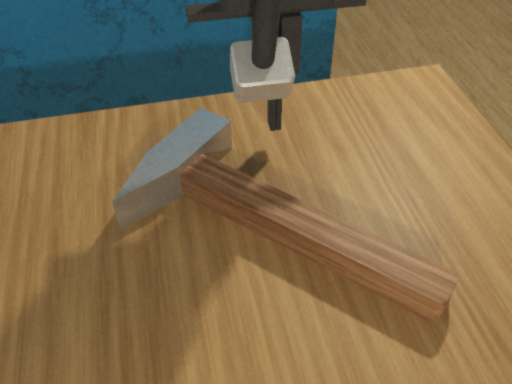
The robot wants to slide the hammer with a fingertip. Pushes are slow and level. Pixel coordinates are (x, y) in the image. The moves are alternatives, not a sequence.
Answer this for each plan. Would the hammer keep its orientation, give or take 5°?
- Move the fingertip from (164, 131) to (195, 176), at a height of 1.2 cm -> Yes.
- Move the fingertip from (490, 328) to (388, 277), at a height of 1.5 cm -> Yes.
